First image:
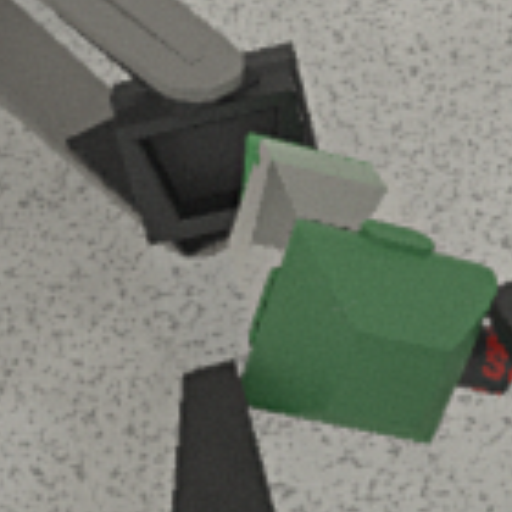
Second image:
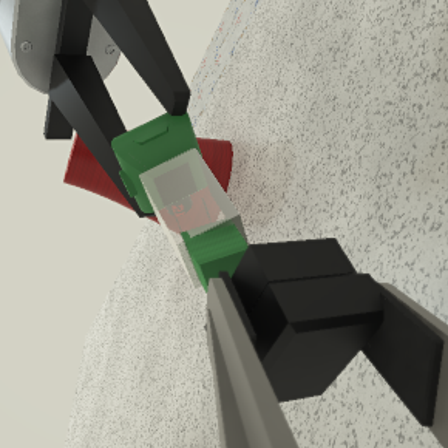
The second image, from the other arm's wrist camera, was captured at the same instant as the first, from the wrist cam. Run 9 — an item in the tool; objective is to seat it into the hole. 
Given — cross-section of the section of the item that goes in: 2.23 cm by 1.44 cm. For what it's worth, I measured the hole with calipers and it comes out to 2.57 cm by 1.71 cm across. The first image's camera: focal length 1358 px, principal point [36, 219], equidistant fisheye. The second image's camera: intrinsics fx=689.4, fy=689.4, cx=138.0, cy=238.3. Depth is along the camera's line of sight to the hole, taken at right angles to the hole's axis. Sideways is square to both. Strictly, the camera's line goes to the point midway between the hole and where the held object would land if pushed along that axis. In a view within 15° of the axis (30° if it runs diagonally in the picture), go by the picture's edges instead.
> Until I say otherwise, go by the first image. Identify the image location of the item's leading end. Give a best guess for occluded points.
[296, 185]
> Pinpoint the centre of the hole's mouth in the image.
[219, 169]
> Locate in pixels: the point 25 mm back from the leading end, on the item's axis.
[325, 245]
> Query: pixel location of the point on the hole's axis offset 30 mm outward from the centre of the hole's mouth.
[218, 242]
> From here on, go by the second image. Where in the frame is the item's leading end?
[230, 276]
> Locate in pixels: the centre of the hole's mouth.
[266, 284]
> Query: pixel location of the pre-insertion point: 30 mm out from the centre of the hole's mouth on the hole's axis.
[222, 197]
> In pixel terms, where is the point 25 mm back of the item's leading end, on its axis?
[195, 218]
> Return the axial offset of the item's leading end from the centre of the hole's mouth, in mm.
13
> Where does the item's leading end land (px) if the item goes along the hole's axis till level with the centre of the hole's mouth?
[249, 315]
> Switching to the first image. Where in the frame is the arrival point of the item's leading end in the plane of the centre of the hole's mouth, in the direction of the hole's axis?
[293, 156]
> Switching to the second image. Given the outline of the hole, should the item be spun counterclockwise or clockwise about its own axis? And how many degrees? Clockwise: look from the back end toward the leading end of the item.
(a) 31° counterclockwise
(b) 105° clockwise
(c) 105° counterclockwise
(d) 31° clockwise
a
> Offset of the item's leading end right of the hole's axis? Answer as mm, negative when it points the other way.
-7
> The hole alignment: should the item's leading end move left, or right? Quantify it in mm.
7 mm right
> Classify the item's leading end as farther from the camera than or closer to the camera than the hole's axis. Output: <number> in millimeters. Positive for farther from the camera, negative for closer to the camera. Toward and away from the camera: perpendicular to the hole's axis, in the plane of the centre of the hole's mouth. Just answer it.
11
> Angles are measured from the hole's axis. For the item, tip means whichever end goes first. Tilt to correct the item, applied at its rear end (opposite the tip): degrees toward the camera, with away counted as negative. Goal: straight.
6°
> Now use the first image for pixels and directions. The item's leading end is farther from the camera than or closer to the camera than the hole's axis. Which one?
Closer
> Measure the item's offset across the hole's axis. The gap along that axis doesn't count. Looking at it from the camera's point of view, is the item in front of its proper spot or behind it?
front
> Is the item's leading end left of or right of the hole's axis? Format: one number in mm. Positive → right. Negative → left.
13
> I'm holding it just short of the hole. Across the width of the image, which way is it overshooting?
To the right.
